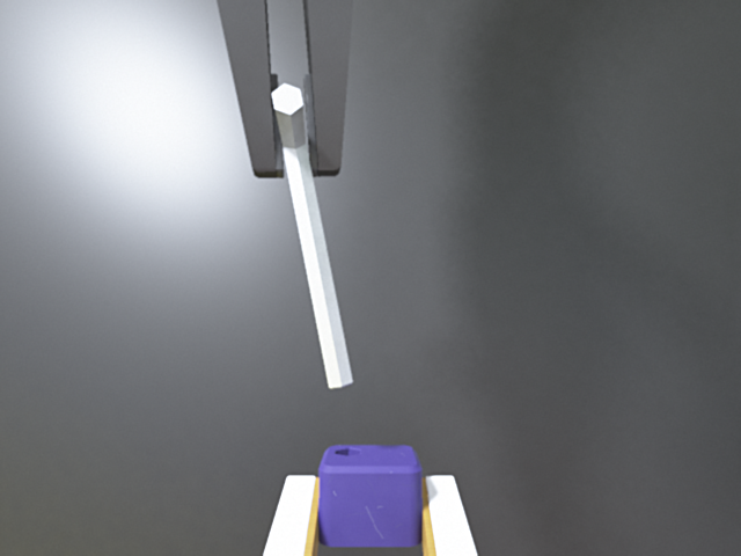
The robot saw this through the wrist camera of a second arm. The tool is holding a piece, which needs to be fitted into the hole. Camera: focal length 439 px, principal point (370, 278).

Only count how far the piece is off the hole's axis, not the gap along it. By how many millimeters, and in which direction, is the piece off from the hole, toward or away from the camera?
7.2 mm toward the camera

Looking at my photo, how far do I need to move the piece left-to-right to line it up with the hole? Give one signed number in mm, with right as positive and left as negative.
+2.2 mm

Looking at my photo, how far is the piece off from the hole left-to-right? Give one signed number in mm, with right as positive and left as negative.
-2.2 mm

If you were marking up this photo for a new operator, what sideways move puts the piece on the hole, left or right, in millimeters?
Right, 2.2 mm

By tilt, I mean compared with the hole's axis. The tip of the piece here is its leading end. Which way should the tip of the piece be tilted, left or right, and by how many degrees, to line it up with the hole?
Left, 11.5 degrees

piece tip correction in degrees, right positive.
-11.5
